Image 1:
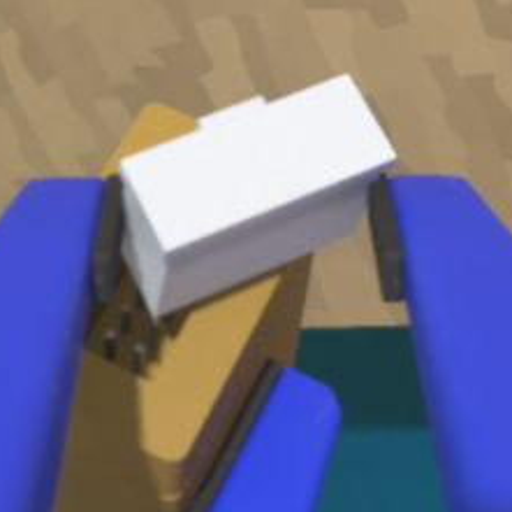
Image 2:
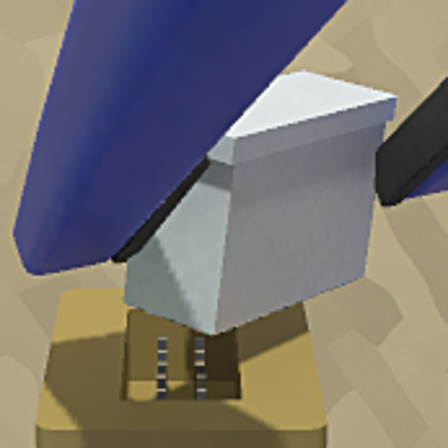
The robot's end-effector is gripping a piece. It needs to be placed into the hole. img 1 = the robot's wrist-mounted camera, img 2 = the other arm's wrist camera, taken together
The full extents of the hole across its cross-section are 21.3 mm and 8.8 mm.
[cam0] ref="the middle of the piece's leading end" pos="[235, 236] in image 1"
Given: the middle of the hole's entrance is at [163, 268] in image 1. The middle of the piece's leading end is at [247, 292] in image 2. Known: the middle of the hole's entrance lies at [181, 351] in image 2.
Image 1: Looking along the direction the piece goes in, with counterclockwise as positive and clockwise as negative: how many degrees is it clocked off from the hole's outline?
-37°
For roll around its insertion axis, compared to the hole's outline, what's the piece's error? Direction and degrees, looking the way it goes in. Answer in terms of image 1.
Clockwise 37°
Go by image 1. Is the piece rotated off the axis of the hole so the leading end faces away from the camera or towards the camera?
Away
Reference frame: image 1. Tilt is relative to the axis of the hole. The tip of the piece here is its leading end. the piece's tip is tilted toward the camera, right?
no
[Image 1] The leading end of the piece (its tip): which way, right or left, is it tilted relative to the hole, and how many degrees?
Left, 5°
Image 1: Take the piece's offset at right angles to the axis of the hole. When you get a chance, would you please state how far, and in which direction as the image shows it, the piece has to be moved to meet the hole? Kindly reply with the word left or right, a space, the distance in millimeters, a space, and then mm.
left 6 mm
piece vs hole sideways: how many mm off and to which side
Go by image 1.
6 mm, right
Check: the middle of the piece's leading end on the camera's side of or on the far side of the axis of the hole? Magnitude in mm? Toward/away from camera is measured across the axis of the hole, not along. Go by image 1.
2 mm to the far side
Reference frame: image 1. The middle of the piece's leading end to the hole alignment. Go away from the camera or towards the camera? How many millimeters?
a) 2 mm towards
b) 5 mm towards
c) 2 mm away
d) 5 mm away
a
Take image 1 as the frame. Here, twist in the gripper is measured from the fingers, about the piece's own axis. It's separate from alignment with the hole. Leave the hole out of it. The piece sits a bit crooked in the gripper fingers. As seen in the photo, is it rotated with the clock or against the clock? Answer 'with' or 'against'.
against
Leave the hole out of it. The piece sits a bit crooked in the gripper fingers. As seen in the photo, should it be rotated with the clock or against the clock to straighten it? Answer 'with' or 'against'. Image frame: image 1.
with
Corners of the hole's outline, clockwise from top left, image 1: [173, 164], [253, 200], [152, 383], [66, 340]
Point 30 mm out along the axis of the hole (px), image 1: [174, 83]
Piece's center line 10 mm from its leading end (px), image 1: [251, 188]
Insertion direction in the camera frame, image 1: [-0.06, 0.66, 0.75]
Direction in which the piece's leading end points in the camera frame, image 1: [-0.14, 0.59, 0.80]
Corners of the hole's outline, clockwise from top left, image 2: [127, 309], [234, 309], [242, 400], [119, 400]
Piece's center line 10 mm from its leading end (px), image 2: [262, 171]
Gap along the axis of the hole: 3 mm
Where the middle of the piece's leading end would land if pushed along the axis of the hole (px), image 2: [247, 333]
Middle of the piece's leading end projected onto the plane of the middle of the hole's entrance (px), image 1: [233, 255]
